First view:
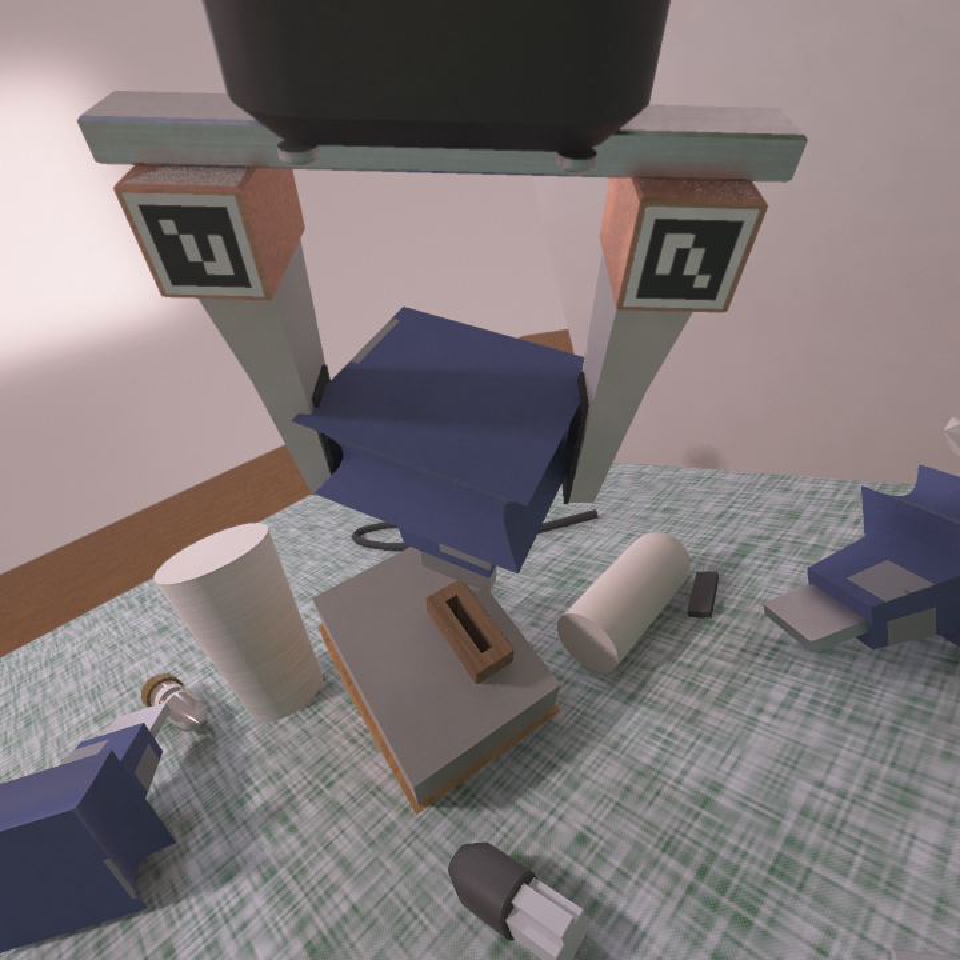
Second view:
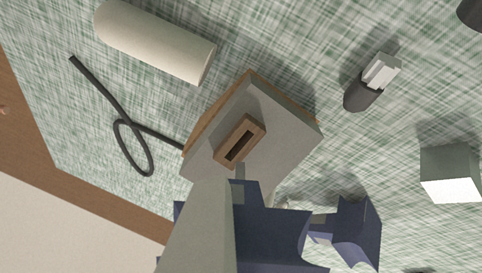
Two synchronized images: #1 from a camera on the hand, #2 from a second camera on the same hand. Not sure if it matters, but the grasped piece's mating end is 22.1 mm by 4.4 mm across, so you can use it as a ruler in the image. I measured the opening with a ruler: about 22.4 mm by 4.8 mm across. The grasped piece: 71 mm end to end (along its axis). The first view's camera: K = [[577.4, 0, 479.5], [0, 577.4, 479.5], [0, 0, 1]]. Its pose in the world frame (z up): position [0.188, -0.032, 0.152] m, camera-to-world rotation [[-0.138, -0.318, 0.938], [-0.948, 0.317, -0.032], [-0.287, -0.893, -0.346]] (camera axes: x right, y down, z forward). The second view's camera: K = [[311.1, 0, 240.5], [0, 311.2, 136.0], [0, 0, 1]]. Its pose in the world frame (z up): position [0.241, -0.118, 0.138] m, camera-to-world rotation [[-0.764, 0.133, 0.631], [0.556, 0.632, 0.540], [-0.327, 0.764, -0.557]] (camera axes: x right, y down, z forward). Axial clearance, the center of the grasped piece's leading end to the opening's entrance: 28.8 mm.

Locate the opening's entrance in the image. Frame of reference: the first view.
(468, 623)
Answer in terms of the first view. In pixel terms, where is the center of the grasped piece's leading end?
(458, 574)
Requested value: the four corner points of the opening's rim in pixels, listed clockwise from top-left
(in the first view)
(445, 601), (456, 594), (493, 645), (481, 653)
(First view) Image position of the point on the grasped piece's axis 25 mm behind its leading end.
(457, 523)
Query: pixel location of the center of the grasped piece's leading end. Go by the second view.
(238, 180)
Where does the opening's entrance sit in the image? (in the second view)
(238, 146)
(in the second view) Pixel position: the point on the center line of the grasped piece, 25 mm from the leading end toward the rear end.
(237, 214)
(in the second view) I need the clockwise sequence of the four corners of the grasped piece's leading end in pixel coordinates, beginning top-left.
(235, 161), (244, 162), (240, 197), (232, 196)
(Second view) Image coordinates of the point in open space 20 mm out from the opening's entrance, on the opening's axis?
(238, 164)
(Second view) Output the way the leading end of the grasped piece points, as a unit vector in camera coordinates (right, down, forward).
[0.00, -0.45, 0.89]
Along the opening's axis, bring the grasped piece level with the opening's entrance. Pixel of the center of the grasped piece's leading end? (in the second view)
(238, 151)
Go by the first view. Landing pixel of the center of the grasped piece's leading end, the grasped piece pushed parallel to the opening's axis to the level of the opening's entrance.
(459, 619)
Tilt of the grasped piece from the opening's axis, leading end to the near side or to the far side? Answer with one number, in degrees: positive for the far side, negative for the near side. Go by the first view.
0
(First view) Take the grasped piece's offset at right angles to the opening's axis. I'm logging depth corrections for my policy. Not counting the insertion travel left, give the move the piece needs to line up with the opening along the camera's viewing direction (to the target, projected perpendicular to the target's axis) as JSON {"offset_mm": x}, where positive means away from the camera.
{"offset_mm": -1.3}
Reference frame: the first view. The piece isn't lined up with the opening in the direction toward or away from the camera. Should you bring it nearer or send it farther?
Nearer
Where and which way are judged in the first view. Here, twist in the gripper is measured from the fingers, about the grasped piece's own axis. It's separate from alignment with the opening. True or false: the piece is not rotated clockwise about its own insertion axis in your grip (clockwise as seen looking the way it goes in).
False
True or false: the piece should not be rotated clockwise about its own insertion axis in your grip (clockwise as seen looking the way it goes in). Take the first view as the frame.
True
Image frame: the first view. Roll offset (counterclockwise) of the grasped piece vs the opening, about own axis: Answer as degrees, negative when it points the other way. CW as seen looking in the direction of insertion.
32
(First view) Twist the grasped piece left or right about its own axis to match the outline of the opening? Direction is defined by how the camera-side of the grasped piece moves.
left
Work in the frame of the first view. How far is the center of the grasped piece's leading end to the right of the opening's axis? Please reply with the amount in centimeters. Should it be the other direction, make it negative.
-0.30
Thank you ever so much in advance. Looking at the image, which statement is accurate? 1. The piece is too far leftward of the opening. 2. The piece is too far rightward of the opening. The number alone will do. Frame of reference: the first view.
1
